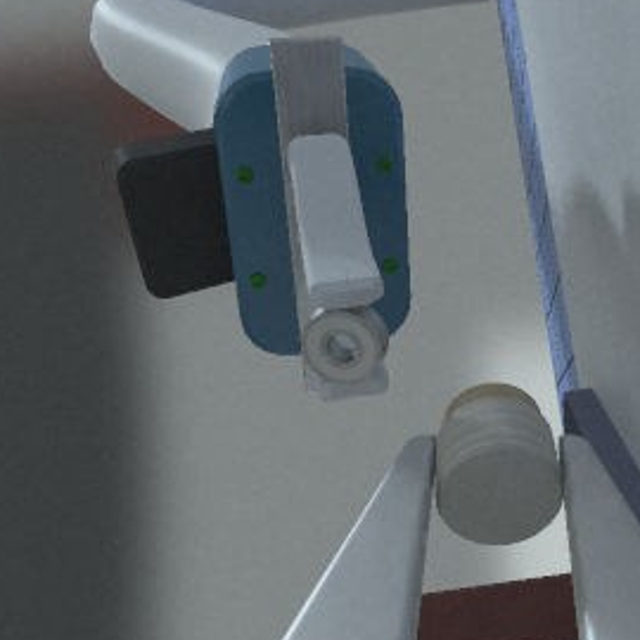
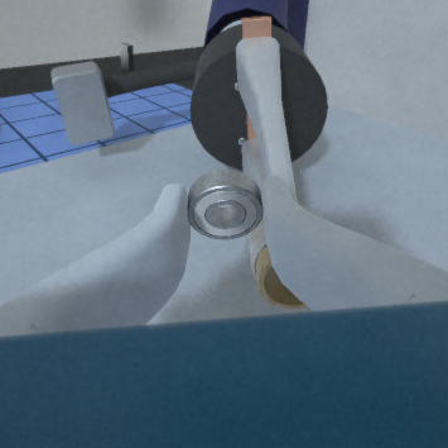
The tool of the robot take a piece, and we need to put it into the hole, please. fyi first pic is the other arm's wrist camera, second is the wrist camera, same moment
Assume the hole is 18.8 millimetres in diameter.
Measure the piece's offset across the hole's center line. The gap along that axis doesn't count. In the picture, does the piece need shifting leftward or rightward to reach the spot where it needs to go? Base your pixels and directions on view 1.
It needs shifting rightward.
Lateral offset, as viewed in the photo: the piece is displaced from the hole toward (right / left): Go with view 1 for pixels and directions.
Left
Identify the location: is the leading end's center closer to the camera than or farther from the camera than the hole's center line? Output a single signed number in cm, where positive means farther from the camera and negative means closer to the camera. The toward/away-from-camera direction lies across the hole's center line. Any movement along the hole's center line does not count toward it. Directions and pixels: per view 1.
-1.6
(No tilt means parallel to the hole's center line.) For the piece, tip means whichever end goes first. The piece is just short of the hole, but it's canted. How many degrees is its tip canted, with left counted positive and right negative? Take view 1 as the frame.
+12°
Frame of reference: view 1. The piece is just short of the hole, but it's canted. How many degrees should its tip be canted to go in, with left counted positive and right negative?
-12°
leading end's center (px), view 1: (341, 348)
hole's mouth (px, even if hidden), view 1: (492, 424)
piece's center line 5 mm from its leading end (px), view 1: (348, 337)
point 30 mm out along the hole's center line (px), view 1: (484, 354)
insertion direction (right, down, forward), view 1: [0.07, 0.38, -0.92]
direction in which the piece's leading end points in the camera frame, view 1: [-0.13, 0.36, -0.92]
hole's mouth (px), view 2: (296, 281)
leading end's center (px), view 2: (224, 197)
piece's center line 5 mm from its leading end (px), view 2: (225, 212)
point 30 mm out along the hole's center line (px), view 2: (318, 378)
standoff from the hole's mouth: 0.4 cm
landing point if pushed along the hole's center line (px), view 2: (224, 190)
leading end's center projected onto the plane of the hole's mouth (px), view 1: (339, 358)
